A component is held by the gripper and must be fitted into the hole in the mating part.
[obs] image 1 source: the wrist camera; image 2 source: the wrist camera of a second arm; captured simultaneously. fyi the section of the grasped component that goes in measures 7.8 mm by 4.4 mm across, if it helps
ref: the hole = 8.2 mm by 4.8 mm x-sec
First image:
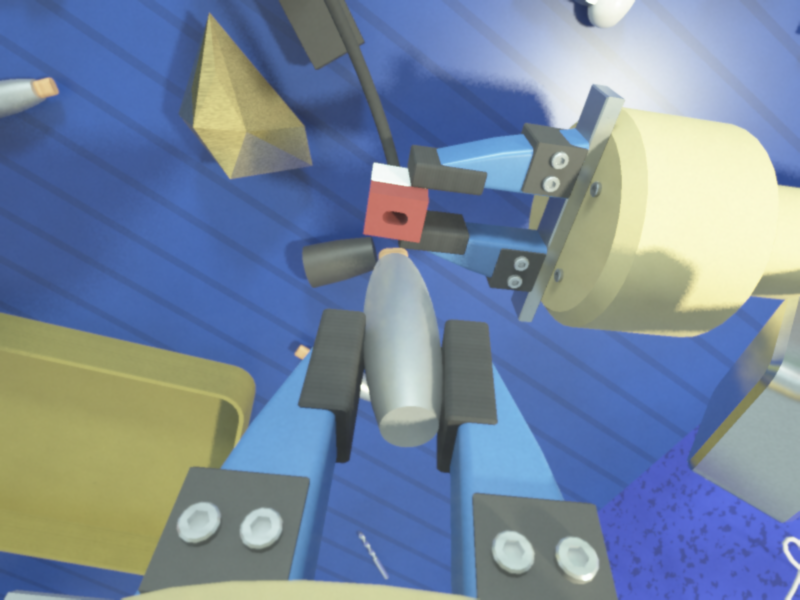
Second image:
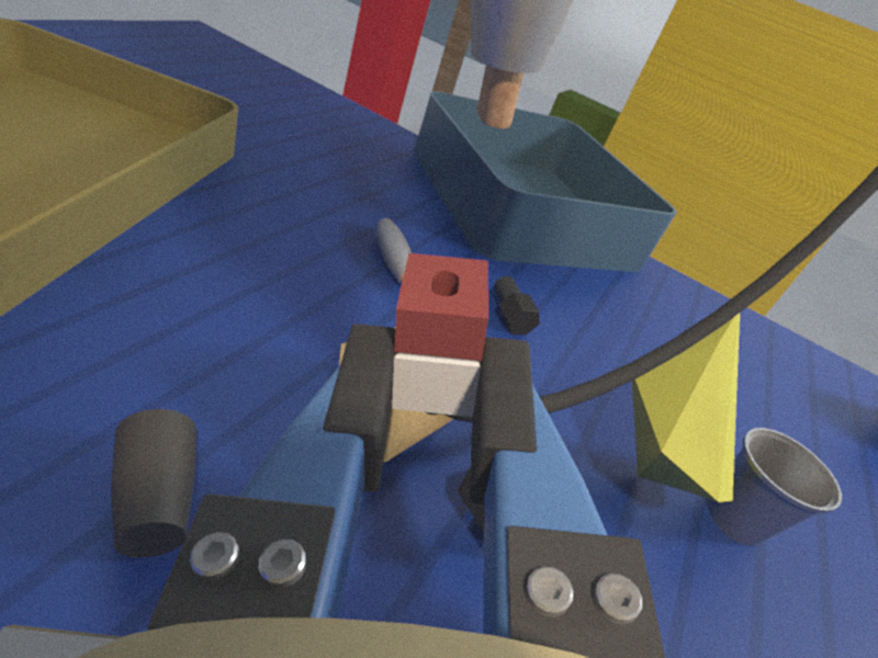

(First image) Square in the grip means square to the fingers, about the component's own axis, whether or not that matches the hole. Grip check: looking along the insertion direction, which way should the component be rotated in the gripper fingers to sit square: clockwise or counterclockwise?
Clockwise
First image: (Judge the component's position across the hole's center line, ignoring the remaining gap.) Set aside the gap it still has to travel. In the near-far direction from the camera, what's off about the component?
It's too near the camera.
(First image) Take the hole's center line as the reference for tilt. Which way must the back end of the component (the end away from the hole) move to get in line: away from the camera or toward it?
Away from the camera
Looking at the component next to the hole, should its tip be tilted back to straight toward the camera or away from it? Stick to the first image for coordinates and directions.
Its tip should be tilted back toward the camera.
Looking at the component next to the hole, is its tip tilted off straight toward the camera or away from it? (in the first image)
Its tip is tilted off away from the camera.
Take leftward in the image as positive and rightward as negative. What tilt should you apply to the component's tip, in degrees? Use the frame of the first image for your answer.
-4°
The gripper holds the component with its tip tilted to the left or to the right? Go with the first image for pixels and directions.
The tip is tilted to the left.
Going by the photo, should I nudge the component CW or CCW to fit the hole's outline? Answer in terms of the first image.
Nudge it 12° CW.
